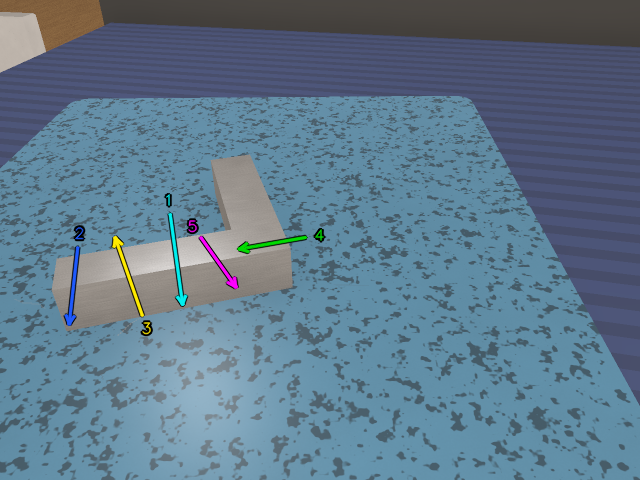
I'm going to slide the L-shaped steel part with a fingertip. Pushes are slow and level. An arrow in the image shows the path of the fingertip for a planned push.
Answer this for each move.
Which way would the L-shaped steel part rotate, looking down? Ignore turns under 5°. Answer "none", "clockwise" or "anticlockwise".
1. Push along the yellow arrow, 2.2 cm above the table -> clockwise
